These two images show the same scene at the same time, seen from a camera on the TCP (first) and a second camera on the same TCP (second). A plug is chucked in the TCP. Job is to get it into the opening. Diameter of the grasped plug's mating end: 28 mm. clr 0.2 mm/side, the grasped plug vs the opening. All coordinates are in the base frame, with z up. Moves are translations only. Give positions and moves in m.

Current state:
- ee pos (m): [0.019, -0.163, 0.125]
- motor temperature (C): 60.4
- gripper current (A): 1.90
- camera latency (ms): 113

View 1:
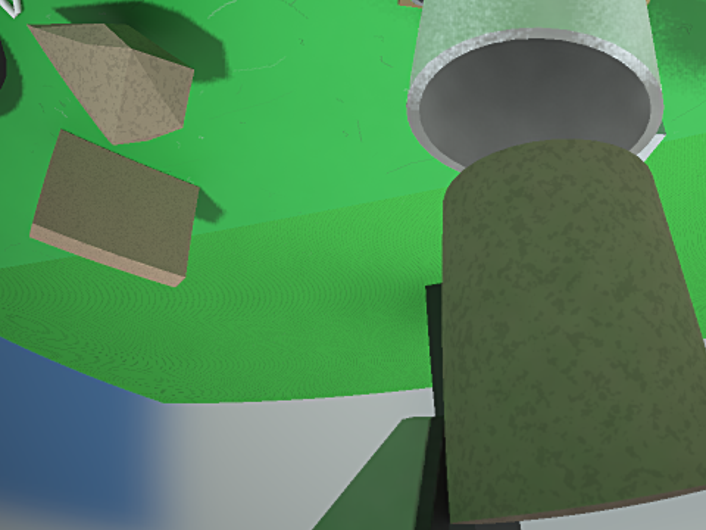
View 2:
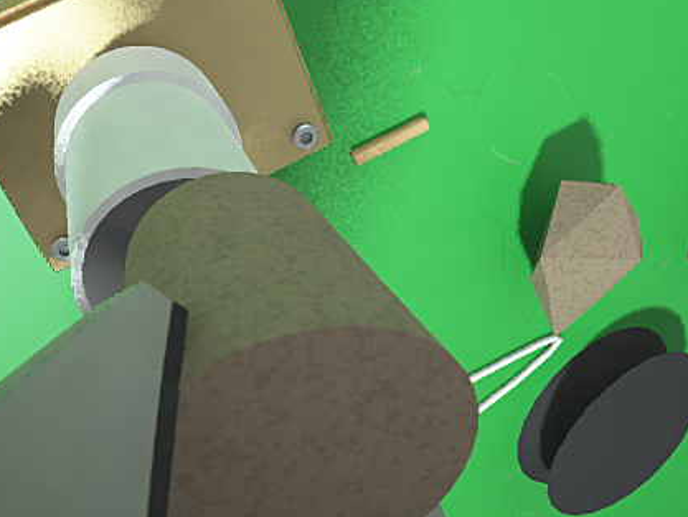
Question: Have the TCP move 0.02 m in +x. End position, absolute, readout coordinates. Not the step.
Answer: [0.039, -0.163, 0.125]
